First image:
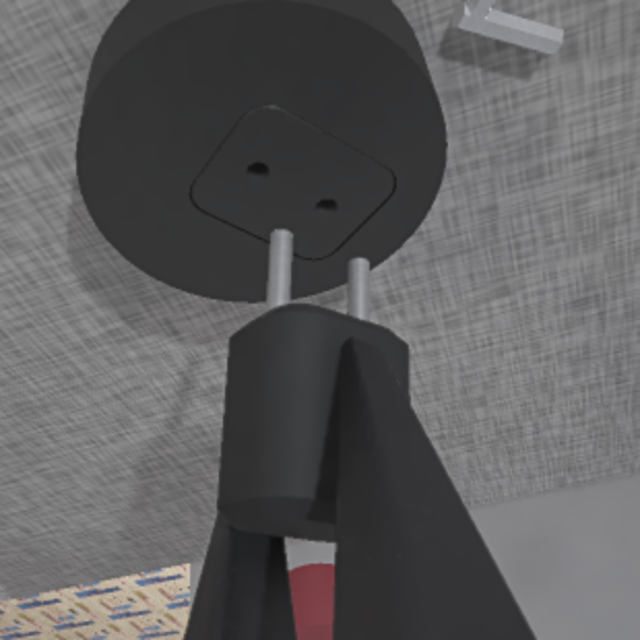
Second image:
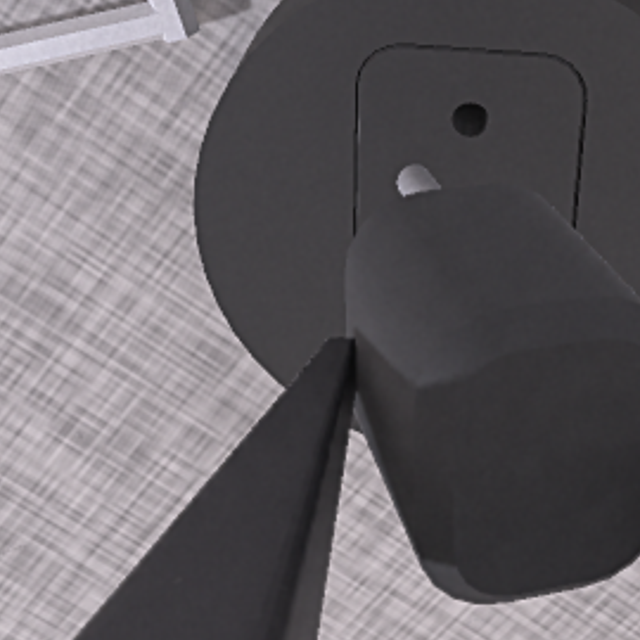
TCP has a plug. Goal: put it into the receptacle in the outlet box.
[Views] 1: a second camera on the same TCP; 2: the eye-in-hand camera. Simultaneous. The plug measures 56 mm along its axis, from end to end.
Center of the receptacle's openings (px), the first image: [293, 190]
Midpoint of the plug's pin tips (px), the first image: [321, 247]
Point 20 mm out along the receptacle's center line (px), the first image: [300, 252]
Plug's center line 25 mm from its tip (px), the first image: [318, 365]
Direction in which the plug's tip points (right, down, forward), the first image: [0.06, -0.93, 0.37]
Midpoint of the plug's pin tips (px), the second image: [414, 249]
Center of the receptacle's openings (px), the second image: [467, 180]
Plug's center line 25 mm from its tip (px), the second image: [467, 331]
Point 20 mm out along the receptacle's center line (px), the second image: [460, 244]
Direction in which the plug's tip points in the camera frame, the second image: [-0.34, -0.33, 0.88]
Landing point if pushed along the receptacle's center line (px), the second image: [427, 173]
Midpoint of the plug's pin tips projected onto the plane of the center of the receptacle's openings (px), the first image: [311, 174]

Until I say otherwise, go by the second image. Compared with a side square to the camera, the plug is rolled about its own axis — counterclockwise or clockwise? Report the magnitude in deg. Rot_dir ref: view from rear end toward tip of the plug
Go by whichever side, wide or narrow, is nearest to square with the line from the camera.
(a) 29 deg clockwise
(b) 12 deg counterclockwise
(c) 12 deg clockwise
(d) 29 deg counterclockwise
a

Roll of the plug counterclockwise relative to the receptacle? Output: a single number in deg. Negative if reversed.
2

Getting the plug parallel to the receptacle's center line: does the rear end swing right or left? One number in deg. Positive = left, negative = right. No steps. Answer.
18

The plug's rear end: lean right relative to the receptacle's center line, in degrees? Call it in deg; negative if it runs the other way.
18

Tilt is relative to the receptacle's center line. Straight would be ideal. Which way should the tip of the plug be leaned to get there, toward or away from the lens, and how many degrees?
Toward the lens, 7°

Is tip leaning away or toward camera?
away

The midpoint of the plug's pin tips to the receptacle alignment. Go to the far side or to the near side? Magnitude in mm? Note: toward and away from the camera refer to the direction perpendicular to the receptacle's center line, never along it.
0.2 mm to the far side

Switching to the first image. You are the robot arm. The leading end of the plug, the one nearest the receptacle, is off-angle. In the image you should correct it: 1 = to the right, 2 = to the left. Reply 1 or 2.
2

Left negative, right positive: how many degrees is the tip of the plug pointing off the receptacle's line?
8°
